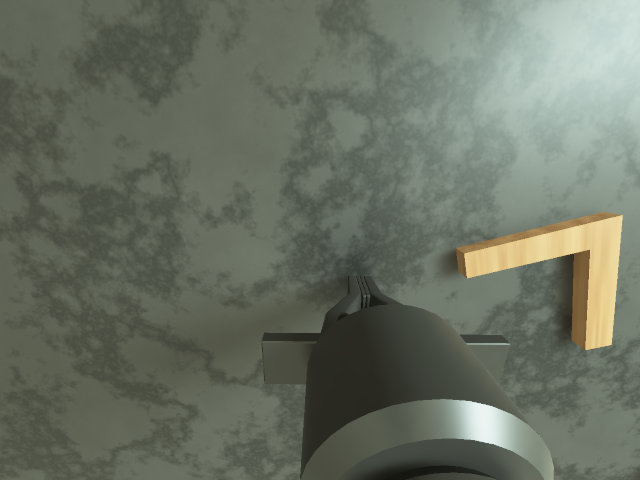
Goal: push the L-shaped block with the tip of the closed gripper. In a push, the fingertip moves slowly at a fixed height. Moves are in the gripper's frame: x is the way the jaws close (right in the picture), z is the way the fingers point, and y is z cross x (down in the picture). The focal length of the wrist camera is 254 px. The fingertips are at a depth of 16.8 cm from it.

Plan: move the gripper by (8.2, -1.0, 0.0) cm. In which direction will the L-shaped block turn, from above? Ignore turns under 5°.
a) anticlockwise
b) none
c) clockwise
b
